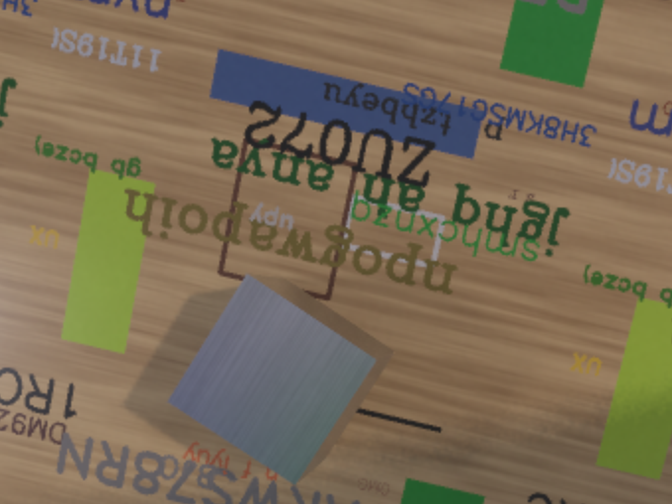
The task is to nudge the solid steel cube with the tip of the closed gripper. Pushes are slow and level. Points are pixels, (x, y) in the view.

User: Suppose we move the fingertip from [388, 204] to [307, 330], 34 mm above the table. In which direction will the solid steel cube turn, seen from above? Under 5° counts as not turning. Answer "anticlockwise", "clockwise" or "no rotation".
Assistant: no rotation
